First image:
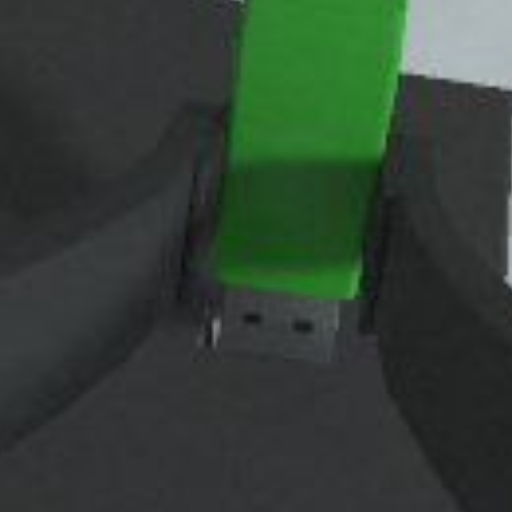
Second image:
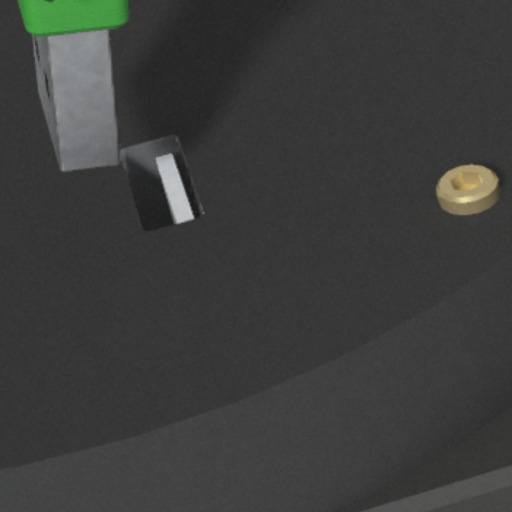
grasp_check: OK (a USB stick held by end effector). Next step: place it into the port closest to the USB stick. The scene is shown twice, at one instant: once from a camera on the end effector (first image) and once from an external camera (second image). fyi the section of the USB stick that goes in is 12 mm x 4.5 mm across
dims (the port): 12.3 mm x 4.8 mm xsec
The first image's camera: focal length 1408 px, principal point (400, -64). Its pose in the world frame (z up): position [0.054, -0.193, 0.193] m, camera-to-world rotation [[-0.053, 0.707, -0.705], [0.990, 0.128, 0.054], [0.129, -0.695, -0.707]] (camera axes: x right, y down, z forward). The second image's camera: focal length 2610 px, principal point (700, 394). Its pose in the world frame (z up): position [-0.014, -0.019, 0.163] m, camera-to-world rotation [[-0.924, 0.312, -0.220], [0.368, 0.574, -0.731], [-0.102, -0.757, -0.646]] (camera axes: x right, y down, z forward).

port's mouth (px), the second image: (160, 182)
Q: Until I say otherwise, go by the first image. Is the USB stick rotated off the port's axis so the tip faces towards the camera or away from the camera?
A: towards
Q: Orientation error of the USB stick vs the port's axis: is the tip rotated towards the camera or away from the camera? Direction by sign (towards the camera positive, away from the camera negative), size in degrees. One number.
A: +10
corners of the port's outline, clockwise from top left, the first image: (205, 307), (312, 324), (306, 362), (197, 345)
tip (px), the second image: (79, 128)
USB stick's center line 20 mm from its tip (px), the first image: (295, 210)
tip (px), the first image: (275, 340)
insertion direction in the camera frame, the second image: [0.10, 0.76, 0.65]
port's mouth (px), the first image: (255, 334)
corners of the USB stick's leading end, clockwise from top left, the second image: (38, 92), (97, 85), (122, 166), (60, 174)
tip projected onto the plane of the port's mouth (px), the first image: (270, 377)
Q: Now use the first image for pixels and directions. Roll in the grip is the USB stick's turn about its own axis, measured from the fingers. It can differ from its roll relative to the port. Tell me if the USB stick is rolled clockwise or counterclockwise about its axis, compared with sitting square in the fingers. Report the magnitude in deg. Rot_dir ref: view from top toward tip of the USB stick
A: 0°
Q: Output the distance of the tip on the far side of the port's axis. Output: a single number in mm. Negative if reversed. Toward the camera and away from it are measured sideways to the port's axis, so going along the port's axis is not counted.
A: -5
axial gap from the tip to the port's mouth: 8 mm
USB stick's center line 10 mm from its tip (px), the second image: (67, 11)
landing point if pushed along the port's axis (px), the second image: (106, 215)
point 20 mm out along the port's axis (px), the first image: (266, 238)
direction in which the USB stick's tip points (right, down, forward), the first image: [-0.15, 0.80, 0.58]
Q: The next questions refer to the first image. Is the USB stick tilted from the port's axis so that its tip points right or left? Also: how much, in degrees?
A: 1° left
